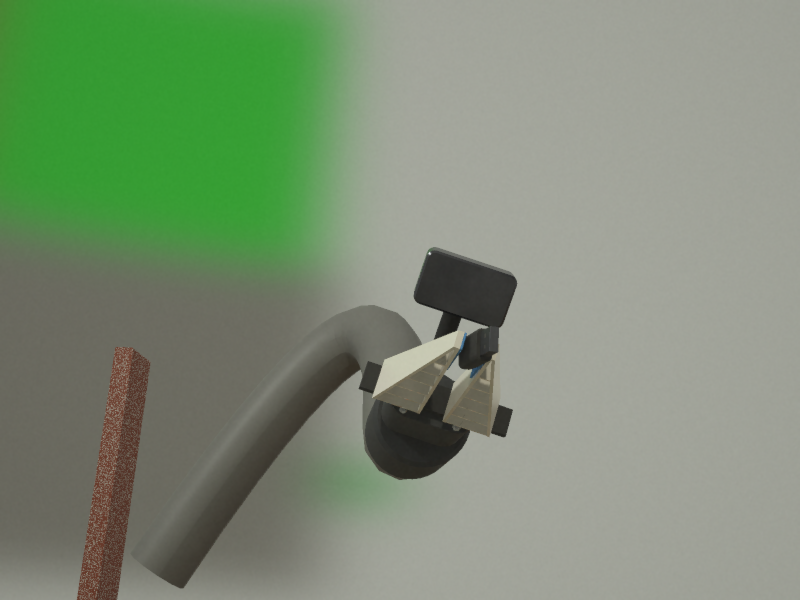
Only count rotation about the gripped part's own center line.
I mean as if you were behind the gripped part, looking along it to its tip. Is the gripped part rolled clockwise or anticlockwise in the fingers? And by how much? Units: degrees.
Clockwise, 14°
